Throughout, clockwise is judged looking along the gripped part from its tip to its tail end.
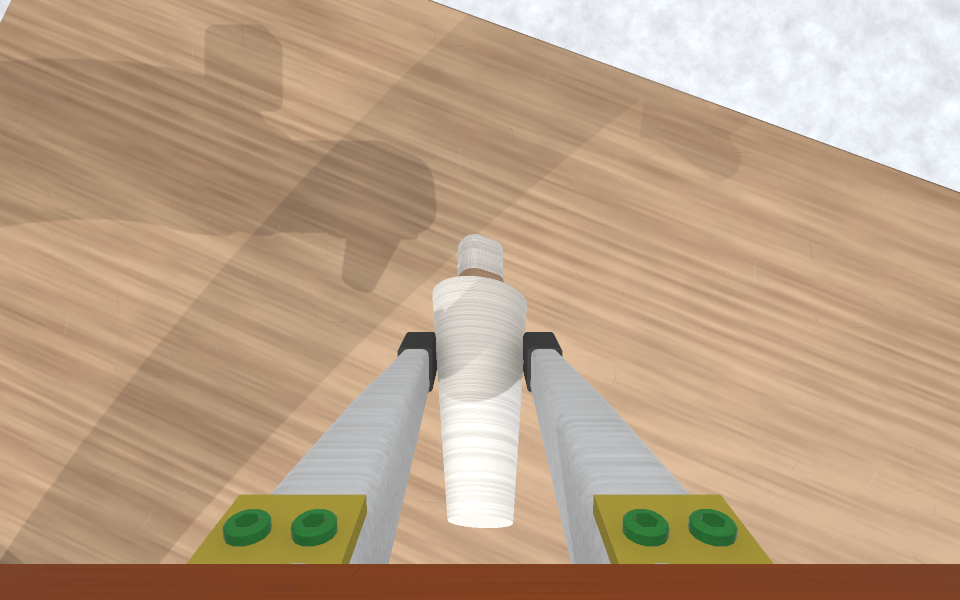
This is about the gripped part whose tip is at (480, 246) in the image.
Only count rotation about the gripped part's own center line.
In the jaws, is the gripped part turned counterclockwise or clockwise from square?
counterclockwise

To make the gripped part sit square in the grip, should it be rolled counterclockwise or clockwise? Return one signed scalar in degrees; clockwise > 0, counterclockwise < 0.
+29
